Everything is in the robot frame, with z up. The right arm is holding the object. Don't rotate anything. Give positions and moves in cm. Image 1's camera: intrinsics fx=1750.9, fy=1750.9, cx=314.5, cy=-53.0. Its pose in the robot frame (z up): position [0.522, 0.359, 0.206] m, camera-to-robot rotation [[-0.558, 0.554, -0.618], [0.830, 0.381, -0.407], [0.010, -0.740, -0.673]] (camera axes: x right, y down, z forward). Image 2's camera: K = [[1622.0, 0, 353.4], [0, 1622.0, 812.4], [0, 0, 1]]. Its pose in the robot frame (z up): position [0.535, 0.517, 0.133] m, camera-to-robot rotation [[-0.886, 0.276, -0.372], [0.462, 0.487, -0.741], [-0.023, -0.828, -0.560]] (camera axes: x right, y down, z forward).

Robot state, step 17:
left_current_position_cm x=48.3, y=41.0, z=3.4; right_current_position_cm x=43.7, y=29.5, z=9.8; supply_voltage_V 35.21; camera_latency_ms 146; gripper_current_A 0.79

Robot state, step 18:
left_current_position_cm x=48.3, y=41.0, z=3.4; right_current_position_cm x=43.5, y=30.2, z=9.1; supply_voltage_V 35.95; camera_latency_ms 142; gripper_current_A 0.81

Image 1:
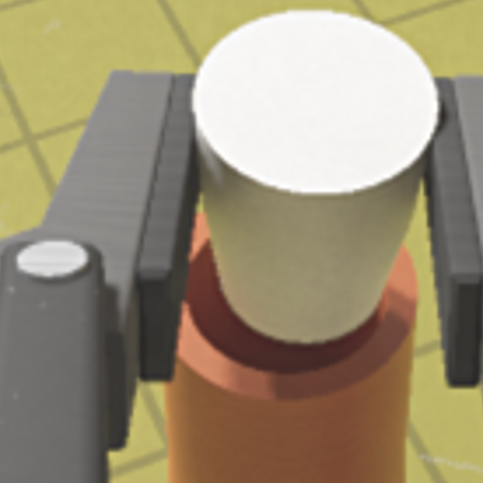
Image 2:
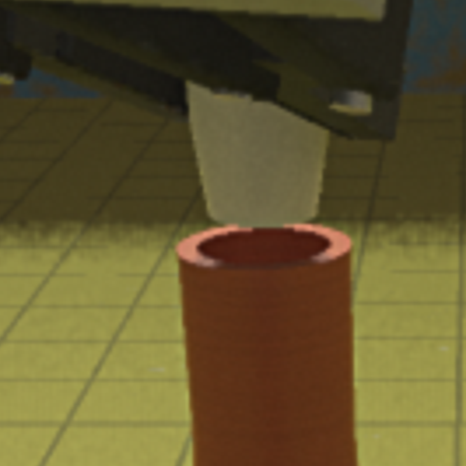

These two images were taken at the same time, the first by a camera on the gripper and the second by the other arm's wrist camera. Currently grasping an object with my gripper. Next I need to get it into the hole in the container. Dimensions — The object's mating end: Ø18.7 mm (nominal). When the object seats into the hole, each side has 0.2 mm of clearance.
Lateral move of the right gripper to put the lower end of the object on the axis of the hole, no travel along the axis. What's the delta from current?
x=-0.1, y=-0.2, z=0.0
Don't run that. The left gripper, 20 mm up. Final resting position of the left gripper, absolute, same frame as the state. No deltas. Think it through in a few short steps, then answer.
Now at x=48.3, y=41.0, z=3.4
Move by x=0.0, y=0.0, z=2.0
x: 48.3 + 0.0 = 48.3
y: 41.0 + 0.0 = 41.0
z: 3.4 + 2.0 = 5.4
Final answer: x=48.3, y=41.0, z=5.4
